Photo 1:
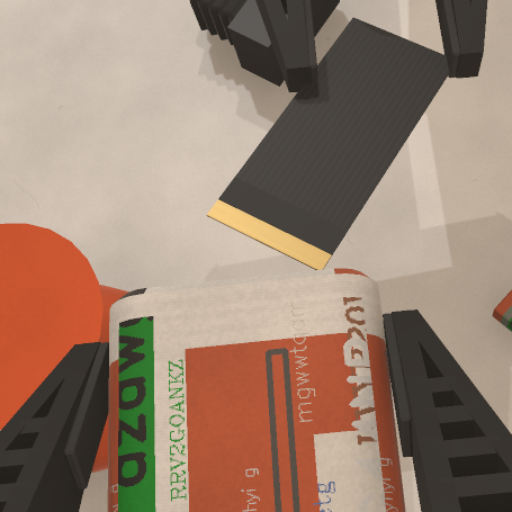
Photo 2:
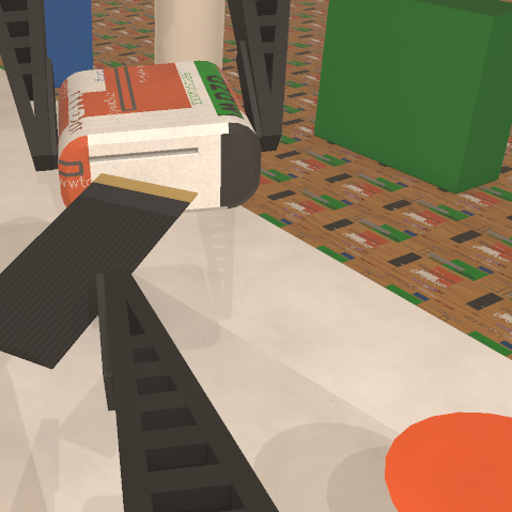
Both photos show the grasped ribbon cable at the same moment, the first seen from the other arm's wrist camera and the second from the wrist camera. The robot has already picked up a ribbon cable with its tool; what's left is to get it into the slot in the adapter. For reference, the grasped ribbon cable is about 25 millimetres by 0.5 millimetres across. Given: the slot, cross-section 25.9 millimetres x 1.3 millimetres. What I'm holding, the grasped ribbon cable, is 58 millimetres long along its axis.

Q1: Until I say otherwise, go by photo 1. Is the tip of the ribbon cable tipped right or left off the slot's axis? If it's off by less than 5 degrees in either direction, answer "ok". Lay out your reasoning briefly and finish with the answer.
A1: Tip at [262, 243]
50 mm back along its center line: [387, 64]
If it were straight, that would be at [248, 28]
The difference has a component of 135.0 px right
At about 4.76 px/mm, that's 135.0 / 4.76 = 28.4 mm
Its rear end leans asin(28.4 / 50) = 35° that way, so its tip points left
Answer: left
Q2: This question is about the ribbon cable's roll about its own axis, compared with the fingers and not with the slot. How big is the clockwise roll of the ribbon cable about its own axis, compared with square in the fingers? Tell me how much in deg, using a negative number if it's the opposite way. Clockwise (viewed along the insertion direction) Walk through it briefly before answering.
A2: Across its tip, its midline runs from [209, 216] to [318, 270]
Square in the fingers, that would run from [209, 217] to [318, 269]
So it's rolled about 2° counterclockwise
Answer: -2
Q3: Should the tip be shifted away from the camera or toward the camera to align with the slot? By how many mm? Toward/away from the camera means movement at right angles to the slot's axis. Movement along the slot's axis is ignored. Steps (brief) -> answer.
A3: Photo 1: tip at [262, 243], slot at [264, 284]
Photo 2: tip at [148, 183], slot at [143, 155]
Let g be the gap along the axis, d the offset away from photo 1's camera, and s the offset to the right in photo 1
s ≈ 0.2 mm
In photo 1 it looks 7.6 mm out along the axis: 0.92 g - 0.4 d = 7.6
In photo 2 it looks 6.4 mm out along the axis: 0.43 g + 0.9 d - 0.04 s = 6.4
Solving: g = 9.4 mm, d = 2.6 mm
Answer: 2.6 mm toward
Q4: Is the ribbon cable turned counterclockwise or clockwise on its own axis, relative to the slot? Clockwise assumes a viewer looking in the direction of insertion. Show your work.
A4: Across its tip, its midline runs from [209, 216] to [318, 270]
Matched to the slot, that would run from [209, 218] to [318, 269]
So it's rolled about 2° counterclockwise
Answer: counterclockwise
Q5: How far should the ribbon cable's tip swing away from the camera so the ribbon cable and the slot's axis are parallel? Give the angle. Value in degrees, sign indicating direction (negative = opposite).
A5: 3
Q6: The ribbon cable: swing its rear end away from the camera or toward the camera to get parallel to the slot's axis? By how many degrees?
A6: 3 degrees toward
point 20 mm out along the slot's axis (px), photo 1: [258, 187]
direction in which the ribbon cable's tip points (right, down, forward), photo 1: [-0.49, 0.78, -0.38]
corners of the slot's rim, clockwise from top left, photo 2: [88, 157], [197, 148], [197, 153], [89, 162]
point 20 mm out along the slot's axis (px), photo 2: [151, 195]
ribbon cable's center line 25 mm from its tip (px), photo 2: [91, 245]
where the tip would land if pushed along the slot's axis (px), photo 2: [144, 165]
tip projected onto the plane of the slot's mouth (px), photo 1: [265, 289]
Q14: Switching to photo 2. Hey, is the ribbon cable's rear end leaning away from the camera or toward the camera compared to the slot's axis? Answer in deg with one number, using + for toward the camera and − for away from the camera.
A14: -1
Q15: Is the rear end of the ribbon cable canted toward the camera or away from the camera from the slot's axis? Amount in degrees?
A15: 1 degree away
